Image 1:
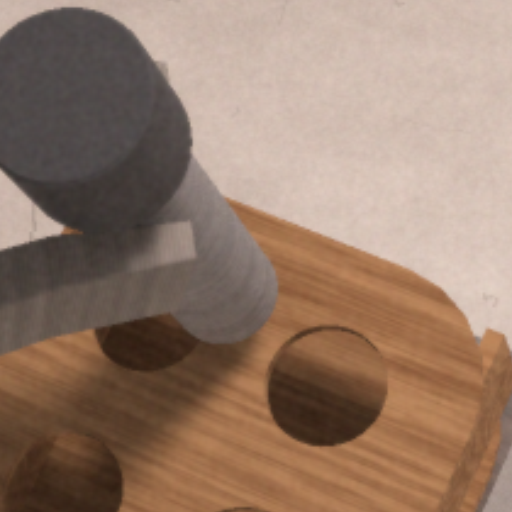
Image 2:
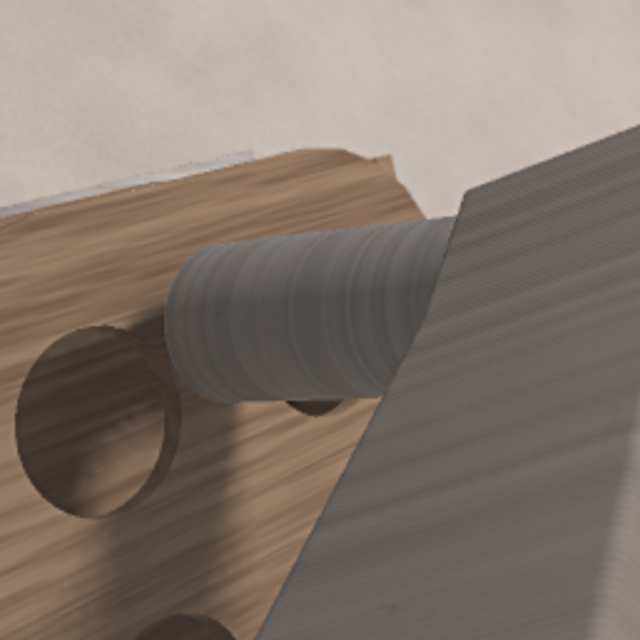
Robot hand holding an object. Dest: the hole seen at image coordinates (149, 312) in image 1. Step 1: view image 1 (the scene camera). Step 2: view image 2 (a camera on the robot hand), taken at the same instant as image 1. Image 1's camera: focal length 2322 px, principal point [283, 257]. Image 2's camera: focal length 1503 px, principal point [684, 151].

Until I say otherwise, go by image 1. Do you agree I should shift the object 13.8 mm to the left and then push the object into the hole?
No. Swing the object's tail end 2.6° toward the top of the picture, pivoting on its tip. Then make that move, and slide it straight in.
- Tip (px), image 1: [224, 291]
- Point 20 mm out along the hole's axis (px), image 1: [118, 274]
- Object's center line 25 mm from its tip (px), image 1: [188, 248]
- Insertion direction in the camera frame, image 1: [0.18, 0.31, 0.94]
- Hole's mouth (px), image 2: [102, 420]
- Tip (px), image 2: [229, 322]
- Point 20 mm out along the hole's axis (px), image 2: [232, 409]
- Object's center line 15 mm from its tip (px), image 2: [331, 314]
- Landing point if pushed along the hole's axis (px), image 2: [182, 328]
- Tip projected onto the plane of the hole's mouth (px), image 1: [234, 305]
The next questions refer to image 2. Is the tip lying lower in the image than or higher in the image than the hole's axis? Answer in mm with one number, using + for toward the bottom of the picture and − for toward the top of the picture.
-8.7
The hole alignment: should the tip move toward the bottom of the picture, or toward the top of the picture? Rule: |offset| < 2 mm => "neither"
Down
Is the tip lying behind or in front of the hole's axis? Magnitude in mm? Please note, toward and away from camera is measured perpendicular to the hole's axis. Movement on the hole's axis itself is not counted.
10.8 mm behind
